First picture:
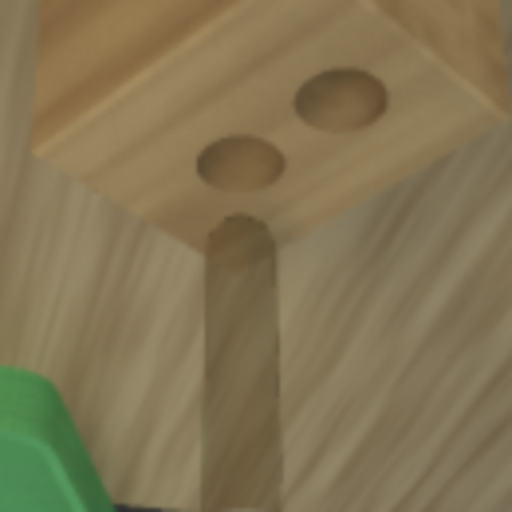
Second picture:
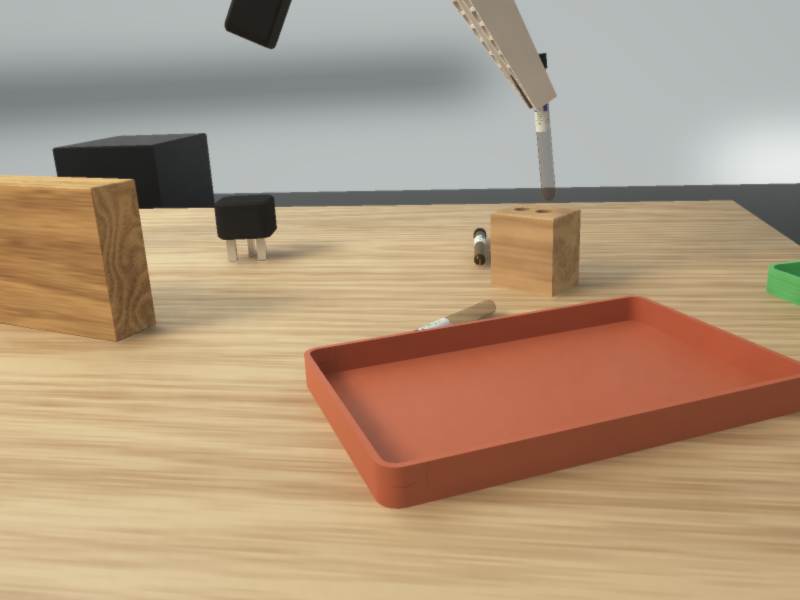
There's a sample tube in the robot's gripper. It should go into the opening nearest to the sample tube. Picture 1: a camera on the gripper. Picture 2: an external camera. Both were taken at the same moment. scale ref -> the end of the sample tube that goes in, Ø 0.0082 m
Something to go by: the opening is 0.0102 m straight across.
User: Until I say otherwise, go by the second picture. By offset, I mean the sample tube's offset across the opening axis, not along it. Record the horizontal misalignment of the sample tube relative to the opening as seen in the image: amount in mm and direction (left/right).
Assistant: 2.9 mm right
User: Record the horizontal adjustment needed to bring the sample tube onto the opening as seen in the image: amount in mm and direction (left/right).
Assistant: 2.9 mm left
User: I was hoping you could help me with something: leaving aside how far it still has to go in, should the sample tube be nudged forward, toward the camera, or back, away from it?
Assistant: forward
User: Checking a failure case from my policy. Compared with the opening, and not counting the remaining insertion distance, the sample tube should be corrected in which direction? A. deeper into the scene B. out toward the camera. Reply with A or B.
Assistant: B
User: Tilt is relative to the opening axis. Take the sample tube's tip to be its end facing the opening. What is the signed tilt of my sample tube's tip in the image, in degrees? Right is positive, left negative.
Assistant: 5°
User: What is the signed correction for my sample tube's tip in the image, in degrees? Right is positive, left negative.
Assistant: -5°
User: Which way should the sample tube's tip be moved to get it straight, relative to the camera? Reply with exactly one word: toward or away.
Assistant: toward
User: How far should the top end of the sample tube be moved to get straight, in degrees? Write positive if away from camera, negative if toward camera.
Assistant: +2°
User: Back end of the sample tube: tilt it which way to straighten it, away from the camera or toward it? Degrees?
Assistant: Away from the camera, 2°
